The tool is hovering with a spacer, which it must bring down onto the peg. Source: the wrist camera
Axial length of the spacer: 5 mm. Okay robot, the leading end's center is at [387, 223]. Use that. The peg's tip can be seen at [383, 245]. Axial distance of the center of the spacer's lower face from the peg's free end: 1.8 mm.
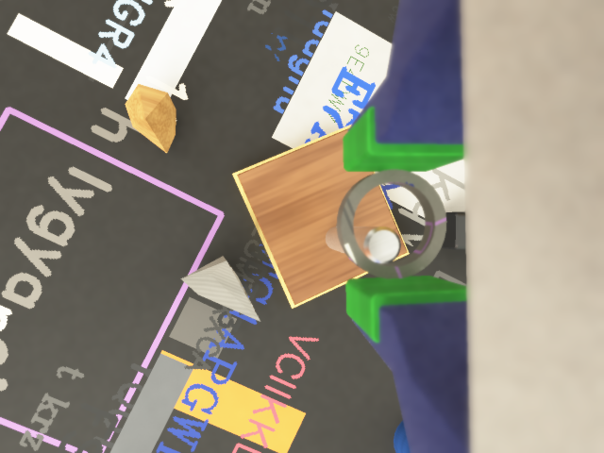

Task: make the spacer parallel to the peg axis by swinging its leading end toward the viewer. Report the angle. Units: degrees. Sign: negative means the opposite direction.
0
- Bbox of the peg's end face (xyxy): [368, 230, 398, 261]
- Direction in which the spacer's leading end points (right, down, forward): [-0.12, -0.05, 0.99]
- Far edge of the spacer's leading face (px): [435, 227]
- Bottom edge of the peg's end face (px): [382, 261]
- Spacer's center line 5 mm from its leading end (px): [394, 224]
